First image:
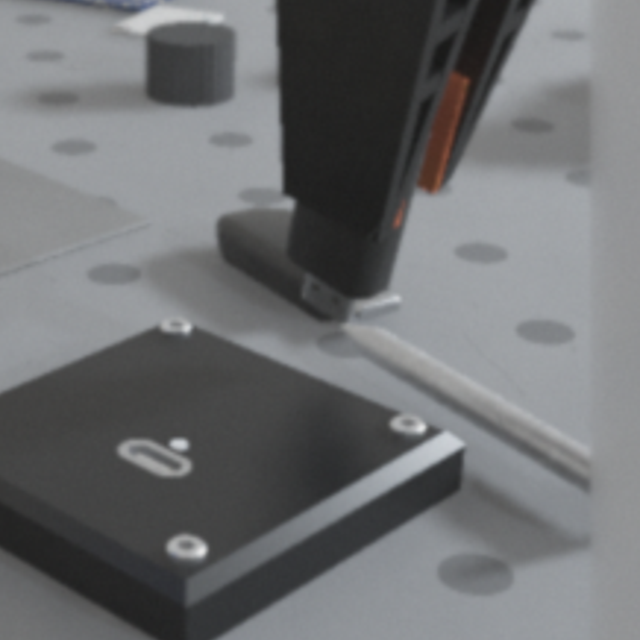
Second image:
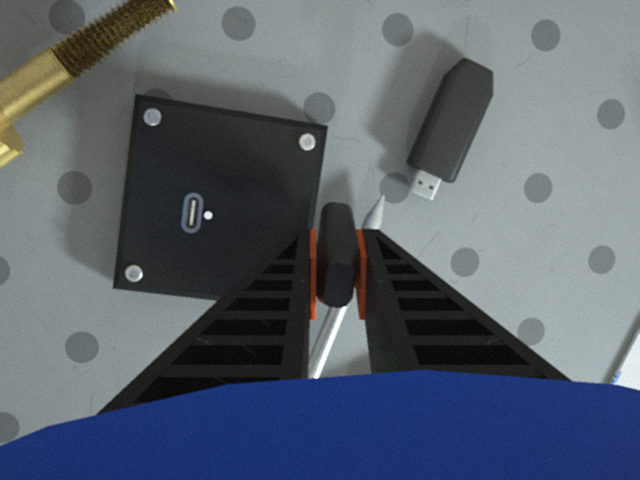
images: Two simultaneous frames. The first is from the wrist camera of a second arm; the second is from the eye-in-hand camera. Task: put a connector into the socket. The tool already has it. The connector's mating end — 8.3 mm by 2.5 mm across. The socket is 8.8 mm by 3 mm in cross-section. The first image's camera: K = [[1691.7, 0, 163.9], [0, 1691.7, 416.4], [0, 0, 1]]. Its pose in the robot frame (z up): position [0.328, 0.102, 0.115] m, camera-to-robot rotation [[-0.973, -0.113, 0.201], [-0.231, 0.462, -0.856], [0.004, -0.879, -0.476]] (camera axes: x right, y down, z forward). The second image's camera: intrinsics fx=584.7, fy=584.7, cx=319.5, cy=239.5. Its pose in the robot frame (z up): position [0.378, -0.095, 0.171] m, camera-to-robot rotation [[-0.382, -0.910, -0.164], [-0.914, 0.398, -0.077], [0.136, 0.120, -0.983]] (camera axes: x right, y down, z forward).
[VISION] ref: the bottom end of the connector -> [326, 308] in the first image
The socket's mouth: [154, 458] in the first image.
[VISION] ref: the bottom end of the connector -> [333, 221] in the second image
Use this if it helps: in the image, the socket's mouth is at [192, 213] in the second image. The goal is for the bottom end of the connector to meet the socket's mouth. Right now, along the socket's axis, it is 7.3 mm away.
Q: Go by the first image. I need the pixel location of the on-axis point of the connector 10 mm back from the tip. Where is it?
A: [340, 251]
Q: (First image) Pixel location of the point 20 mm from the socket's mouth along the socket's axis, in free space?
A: [154, 314]
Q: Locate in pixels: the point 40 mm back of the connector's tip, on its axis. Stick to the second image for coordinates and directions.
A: [338, 284]
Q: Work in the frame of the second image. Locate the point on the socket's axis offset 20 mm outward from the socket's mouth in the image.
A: [185, 219]
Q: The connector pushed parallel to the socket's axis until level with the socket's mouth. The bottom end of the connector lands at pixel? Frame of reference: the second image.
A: [329, 218]
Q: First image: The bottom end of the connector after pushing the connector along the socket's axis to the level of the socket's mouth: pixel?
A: [324, 355]
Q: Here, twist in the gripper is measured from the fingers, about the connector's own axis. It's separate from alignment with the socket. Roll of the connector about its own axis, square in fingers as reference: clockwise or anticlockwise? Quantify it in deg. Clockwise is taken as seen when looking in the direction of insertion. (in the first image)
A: clockwise, 7°
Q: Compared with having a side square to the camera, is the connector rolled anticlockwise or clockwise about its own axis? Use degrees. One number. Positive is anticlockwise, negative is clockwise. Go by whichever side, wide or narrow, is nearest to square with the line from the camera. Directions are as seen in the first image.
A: -31
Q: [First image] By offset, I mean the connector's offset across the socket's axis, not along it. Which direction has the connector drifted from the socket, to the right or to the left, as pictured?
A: It has drifted to the right.
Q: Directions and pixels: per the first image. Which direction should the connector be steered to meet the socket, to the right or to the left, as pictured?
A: It should be steered to the left.
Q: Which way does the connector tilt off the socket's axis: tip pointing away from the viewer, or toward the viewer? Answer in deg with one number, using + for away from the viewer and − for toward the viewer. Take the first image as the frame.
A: 14
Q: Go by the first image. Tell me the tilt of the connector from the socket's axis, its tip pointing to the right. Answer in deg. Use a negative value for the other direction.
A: -7
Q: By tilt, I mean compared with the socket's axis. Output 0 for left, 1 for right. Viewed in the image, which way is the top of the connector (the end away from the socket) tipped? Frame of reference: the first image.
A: 1
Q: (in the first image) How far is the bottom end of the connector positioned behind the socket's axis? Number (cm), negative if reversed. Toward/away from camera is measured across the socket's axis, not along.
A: 3.08
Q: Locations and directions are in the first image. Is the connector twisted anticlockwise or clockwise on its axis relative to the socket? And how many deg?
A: anticlockwise, 2°
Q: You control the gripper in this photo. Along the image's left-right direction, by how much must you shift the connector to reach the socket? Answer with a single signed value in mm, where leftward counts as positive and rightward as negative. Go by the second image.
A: +37.9 mm
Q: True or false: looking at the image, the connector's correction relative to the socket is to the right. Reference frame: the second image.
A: False
